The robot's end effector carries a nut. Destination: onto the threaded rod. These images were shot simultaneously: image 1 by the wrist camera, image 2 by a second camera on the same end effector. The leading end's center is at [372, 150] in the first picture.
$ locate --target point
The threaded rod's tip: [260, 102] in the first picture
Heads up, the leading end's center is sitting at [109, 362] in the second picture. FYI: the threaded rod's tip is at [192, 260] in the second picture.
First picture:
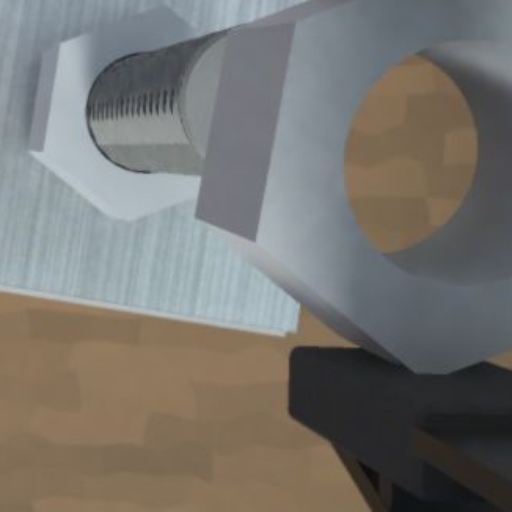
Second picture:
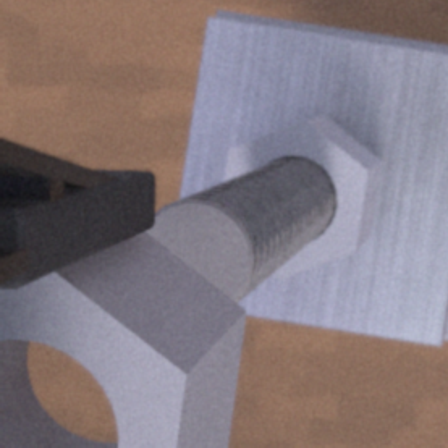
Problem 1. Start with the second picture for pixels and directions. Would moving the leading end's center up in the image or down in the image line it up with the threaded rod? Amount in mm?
Up, 5.6 mm

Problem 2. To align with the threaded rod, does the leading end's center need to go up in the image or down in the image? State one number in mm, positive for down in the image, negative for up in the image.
-5.6

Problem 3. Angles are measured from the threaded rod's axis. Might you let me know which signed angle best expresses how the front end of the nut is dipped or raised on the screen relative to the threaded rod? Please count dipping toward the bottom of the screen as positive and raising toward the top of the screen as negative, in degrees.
-3.2°

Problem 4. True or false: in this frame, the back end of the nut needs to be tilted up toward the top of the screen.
True
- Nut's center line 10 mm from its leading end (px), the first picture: [424, 157]
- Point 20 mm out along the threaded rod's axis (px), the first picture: [330, 95]
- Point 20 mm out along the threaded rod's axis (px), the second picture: [126, 300]
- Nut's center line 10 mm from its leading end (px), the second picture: [60, 403]
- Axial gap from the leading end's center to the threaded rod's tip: 26.4 mm
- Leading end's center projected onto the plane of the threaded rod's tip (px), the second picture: [200, 296]
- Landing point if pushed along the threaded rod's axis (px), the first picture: [270, 148]
